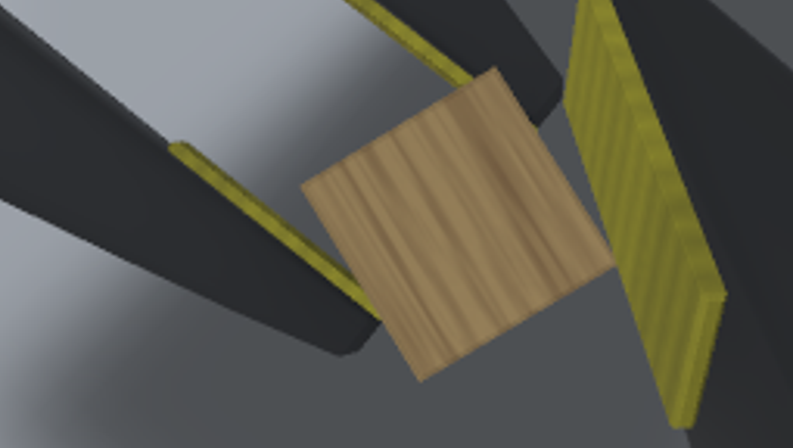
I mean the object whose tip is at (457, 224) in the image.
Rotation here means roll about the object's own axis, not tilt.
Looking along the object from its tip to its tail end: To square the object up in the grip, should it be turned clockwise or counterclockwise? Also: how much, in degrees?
20° counterclockwise
